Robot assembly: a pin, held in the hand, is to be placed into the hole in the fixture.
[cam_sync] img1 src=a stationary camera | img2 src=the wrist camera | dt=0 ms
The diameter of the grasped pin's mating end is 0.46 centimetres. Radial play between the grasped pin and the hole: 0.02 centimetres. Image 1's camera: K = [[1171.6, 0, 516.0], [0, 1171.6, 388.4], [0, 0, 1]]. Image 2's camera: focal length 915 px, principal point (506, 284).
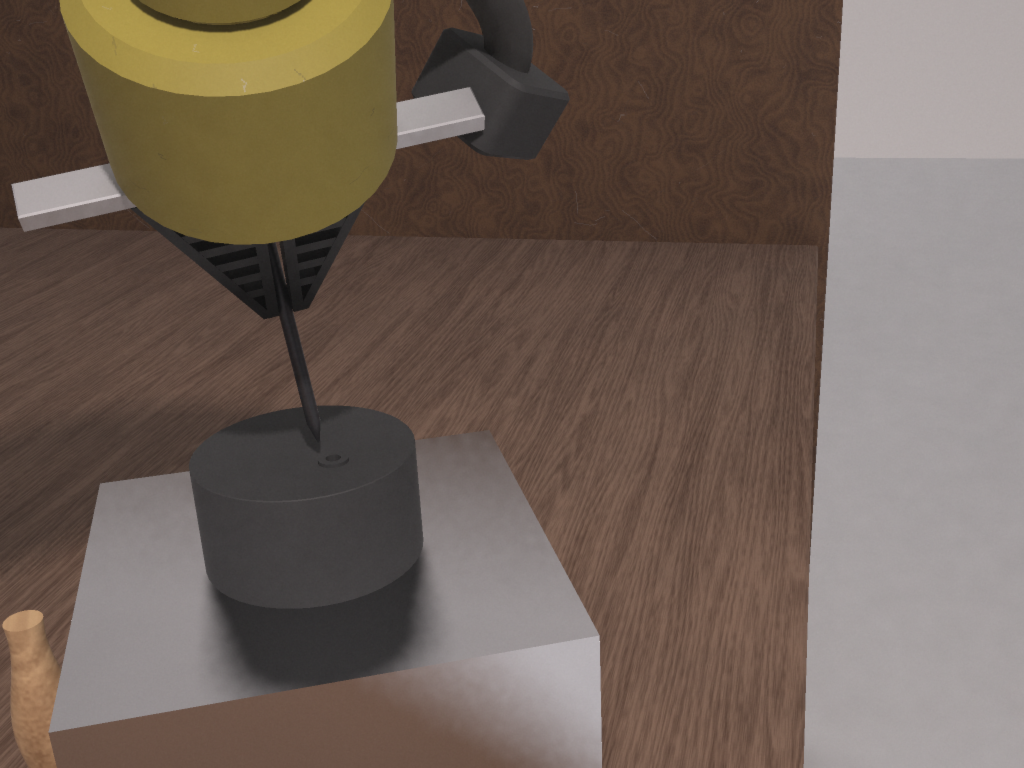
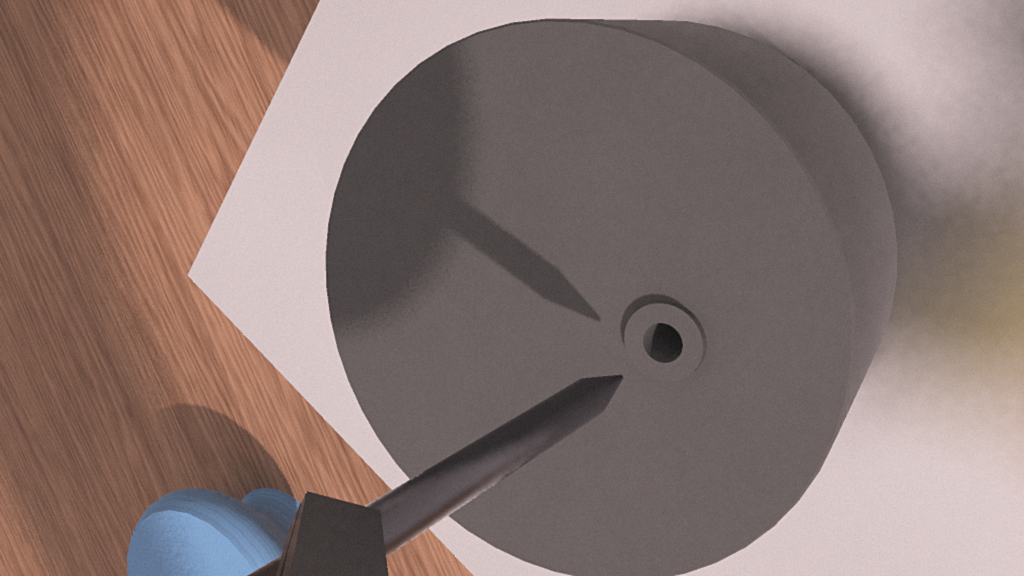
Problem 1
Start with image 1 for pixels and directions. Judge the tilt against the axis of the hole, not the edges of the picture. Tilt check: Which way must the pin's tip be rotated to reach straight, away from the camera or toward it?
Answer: The tip must be rotated 6° away from the camera.
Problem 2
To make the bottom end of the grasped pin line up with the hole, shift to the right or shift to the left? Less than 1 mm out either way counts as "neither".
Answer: Right
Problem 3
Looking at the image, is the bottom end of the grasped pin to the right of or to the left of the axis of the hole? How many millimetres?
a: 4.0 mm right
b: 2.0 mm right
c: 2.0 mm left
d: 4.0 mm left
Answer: d
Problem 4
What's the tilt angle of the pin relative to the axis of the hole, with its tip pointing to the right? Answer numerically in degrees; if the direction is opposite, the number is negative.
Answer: 7
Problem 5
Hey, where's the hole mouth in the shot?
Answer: (333, 457)
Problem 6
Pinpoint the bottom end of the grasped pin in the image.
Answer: (318, 441)
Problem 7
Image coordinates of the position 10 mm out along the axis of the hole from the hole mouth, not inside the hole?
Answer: (329, 429)
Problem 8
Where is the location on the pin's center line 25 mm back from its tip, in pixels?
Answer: (300, 369)
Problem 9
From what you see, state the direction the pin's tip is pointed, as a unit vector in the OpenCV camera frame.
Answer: [0.18, 0.94, 0.30]
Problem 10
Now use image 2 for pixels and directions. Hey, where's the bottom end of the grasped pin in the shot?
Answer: (620, 377)
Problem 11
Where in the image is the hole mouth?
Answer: (662, 343)
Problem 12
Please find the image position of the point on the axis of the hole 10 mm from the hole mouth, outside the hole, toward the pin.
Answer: (632, 369)
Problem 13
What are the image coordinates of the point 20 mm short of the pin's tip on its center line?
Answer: (518, 441)
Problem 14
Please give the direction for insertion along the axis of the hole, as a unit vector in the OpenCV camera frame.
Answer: [0.48, -0.24, 0.84]
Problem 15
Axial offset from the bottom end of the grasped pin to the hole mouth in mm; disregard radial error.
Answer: 6.0 mm
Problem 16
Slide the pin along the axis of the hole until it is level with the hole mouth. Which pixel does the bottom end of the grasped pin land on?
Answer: (639, 361)
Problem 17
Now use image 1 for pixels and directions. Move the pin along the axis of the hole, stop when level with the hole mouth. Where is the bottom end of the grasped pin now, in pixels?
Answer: (320, 458)
